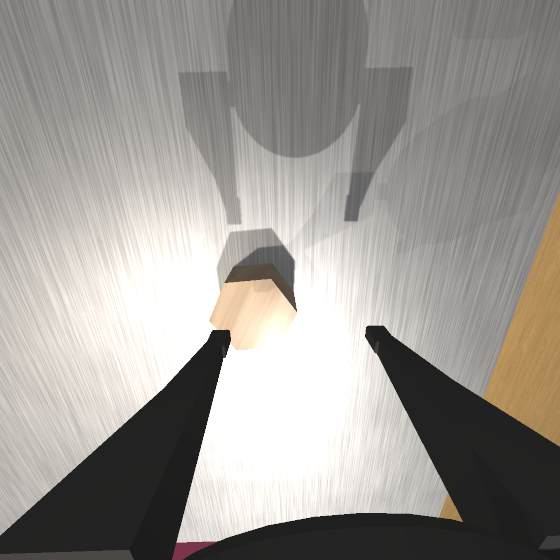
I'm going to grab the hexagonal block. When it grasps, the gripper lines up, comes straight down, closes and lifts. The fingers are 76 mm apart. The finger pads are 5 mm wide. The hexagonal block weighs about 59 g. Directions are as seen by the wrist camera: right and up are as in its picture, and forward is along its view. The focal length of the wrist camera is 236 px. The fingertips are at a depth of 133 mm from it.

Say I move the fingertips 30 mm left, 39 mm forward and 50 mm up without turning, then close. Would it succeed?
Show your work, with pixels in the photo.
Open fingertips: (200, 254) and (305, 251)
Their height above the table: 18 mm
Way in: clear.
Between the pads: nothing. They close 11 mm to the side of it.
Answer: No

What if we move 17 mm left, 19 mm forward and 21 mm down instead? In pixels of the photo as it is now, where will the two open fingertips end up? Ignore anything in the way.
(210, 361) and (328, 358)

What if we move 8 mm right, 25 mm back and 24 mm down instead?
(236, 399) and (401, 394)

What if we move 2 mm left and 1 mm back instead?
(227, 335) and (362, 331)

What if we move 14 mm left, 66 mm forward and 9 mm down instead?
(230, 327) and (320, 324)
